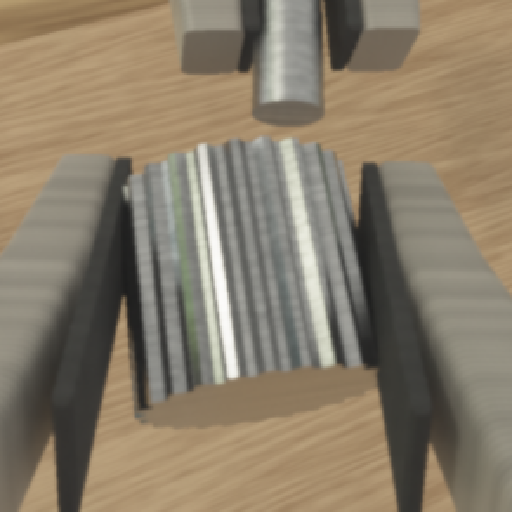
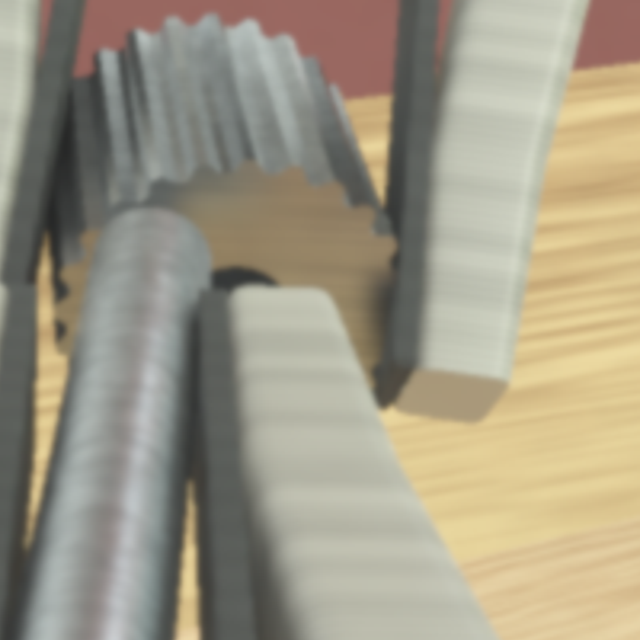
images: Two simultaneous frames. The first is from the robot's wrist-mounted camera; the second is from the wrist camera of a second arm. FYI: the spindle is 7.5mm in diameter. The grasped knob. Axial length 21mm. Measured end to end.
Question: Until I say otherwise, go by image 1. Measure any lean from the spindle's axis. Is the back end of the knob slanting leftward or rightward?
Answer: It slants rightward.
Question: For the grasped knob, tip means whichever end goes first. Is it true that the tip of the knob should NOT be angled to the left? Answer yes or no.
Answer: yes
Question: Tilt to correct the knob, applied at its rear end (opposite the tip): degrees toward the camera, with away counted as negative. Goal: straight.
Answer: -4.0°
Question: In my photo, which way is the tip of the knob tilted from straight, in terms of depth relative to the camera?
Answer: Away from the camera
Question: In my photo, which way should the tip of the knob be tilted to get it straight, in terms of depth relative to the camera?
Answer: Toward the camera
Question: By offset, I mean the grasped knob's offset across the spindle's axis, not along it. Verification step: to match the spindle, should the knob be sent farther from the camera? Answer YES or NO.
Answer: NO
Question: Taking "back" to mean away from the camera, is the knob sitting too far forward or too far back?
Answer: too far back
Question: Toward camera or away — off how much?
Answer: 6.4 mm away from the camera.
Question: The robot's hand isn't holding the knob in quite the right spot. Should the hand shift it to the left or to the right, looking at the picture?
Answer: It should shift it to the right.
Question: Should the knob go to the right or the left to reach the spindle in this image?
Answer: The right
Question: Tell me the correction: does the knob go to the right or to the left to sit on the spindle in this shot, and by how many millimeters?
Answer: To the right, 5.8 millimeters
